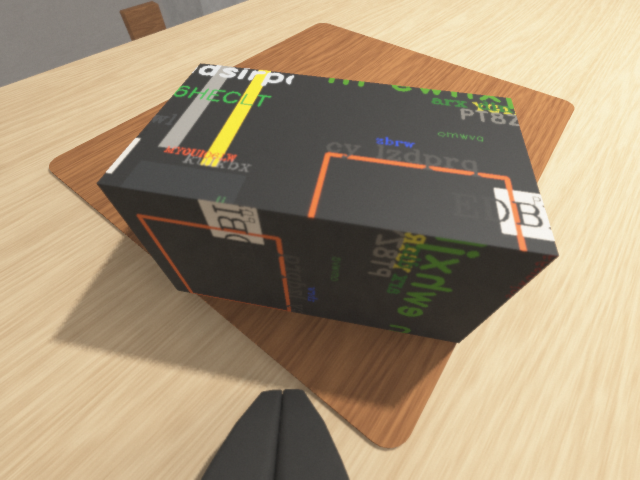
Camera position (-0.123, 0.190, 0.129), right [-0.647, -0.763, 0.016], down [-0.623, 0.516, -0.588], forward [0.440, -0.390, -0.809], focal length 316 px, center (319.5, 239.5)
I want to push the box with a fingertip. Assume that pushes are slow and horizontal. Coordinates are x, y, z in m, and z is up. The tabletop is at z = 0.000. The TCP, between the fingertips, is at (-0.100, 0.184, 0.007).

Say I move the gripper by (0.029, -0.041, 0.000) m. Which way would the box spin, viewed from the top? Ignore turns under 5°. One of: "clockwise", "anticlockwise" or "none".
none

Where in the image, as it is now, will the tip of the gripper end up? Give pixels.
(318, 274)

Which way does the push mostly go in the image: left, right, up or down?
up

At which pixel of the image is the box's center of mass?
(329, 202)

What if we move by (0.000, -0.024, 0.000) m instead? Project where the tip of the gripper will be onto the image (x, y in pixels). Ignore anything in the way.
(333, 352)

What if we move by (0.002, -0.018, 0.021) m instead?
(319, 340)
